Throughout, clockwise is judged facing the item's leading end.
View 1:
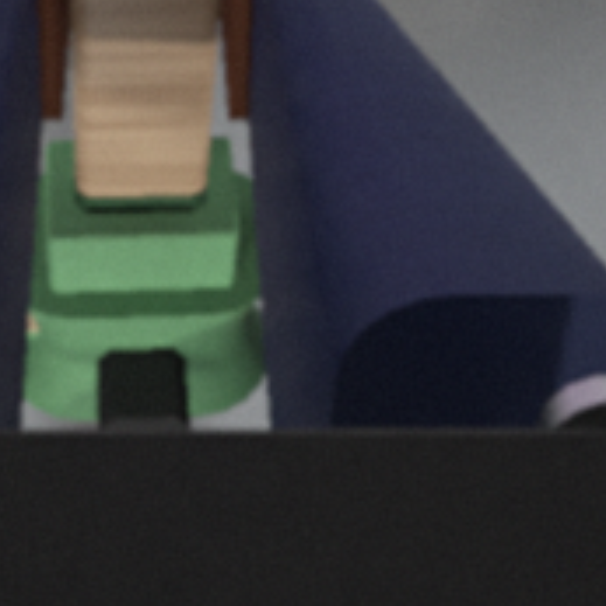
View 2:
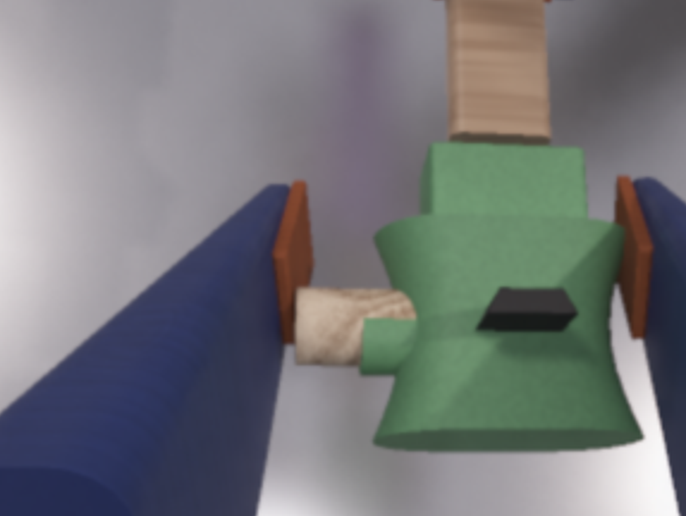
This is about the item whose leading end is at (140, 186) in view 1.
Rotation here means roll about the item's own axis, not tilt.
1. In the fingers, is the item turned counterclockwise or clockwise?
counterclockwise
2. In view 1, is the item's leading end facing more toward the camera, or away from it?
toward
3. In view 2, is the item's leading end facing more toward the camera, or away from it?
away
